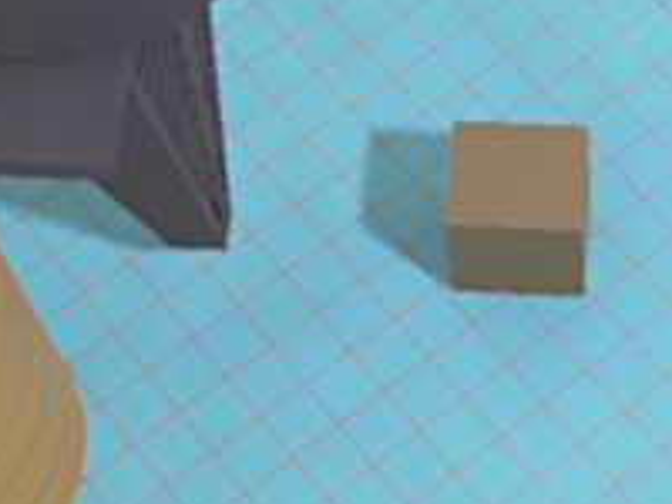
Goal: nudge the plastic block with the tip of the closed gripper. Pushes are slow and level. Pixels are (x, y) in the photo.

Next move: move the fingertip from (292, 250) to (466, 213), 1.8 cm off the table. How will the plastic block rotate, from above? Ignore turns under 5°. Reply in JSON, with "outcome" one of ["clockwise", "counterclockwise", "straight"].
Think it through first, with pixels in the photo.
In the photo, it goes mostly right.
The center of mass is at (520, 210). Projected to the push's height, it's at (519, 201).
The push's line passes through the center of mass.
Pushing right, through the center of mass, slides it with almost no turn.
Answer: {"outcome": "straight"}
